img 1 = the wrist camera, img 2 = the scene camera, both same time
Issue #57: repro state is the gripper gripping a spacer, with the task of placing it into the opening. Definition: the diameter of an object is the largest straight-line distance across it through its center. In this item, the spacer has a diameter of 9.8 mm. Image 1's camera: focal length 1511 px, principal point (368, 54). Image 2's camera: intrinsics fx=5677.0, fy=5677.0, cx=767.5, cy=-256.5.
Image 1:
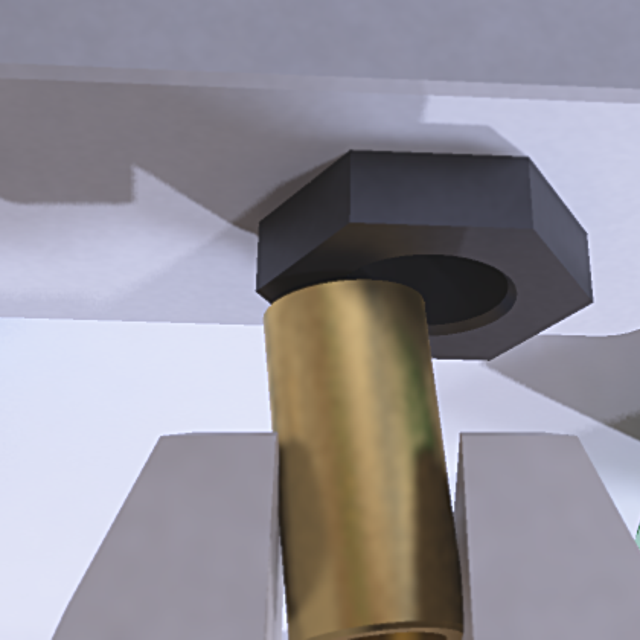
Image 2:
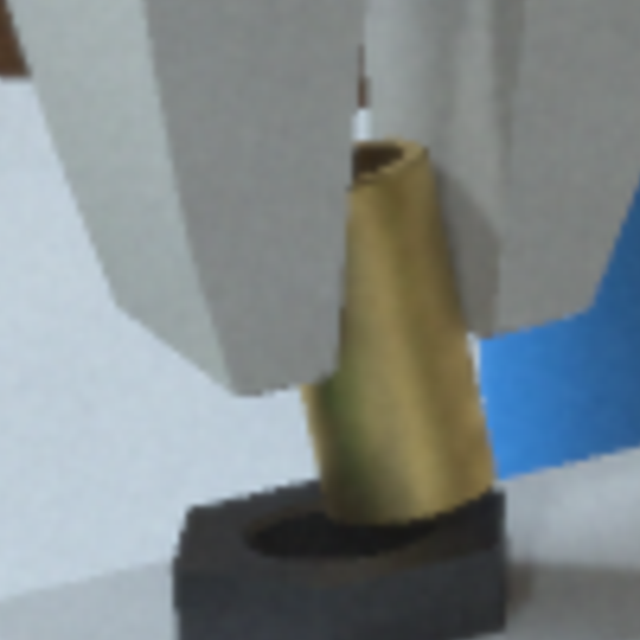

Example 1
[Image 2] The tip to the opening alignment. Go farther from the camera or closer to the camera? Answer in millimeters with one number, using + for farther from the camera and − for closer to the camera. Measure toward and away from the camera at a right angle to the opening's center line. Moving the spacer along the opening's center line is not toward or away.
-2.8
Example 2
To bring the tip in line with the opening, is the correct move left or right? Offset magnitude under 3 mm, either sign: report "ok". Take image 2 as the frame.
left
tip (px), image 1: (343, 312)
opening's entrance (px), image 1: (425, 297)
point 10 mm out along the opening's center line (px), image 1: (429, 456)
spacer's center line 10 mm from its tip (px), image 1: (361, 476)
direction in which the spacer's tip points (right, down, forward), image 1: [-0.11, -0.85, 0.51]
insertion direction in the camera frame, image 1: [0.00, -0.81, 0.58]
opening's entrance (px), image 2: (340, 528)
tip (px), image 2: (411, 492)
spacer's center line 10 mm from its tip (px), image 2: (375, 323)
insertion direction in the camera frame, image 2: [0.06, 0.98, 0.19]
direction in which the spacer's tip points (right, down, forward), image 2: [0.19, 0.96, 0.18]
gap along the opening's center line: 0.8 mm
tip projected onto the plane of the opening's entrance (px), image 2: (412, 506)
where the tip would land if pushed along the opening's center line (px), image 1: (343, 300)
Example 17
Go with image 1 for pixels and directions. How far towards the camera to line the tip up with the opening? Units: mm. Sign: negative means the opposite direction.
+0.4
